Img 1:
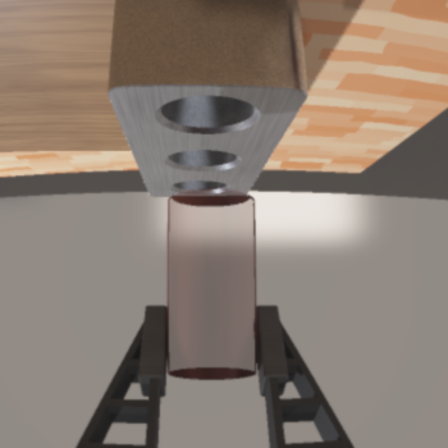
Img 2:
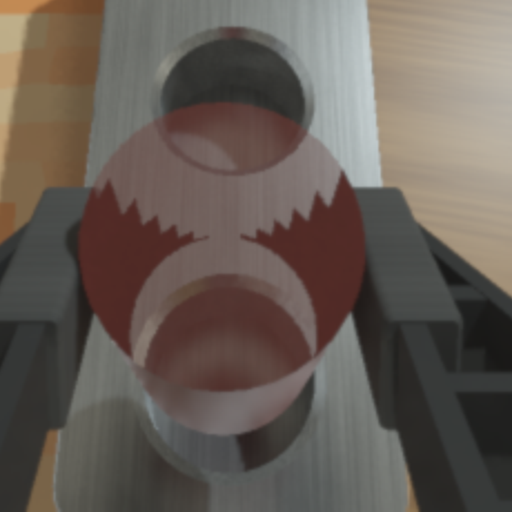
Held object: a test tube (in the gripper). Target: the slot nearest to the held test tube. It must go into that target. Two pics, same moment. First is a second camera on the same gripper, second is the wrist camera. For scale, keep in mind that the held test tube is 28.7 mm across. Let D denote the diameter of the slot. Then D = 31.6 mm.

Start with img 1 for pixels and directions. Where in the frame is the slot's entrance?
(207, 116)
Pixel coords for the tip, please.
(211, 198)
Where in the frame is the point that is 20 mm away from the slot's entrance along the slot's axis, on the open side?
(208, 172)
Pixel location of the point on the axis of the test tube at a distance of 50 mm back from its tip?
(212, 351)
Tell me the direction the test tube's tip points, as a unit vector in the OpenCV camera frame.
[0.00, -1.00, 0.06]
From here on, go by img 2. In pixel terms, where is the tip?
(223, 331)
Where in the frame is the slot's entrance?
(229, 373)
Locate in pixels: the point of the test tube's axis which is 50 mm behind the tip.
(222, 252)
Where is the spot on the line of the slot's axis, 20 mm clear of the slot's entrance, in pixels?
(229, 350)
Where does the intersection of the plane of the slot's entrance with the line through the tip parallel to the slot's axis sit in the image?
(223, 365)
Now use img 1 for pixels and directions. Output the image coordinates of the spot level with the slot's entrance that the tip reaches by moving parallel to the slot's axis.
(210, 118)
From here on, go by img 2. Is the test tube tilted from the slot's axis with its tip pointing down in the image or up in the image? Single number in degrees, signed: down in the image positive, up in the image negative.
-3
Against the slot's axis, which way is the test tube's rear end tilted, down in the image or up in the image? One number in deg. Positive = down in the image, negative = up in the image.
3
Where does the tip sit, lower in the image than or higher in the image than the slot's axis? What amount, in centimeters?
Higher, 0.1 cm
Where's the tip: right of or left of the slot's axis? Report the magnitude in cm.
Left, 0.1 cm
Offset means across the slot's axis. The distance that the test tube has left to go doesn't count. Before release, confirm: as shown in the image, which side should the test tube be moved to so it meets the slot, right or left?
Right
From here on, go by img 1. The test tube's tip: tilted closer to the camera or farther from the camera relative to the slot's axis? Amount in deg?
Farther, 3°
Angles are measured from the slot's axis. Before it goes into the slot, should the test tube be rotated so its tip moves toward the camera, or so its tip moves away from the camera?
It should be rotated so its tip moves toward the camera.
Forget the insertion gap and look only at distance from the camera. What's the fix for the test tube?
Move it toward the camera.
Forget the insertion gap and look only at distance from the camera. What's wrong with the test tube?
Too far from the camera.
